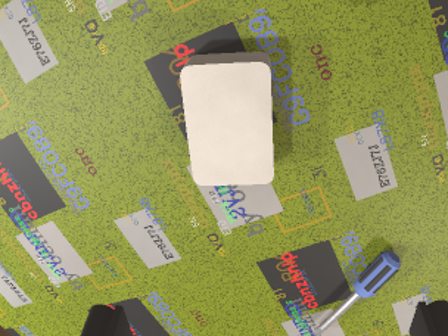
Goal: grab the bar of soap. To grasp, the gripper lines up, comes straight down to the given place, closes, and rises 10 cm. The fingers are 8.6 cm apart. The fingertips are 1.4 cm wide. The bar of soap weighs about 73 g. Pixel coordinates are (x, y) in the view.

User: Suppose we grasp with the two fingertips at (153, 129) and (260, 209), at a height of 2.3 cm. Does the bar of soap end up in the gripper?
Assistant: No.
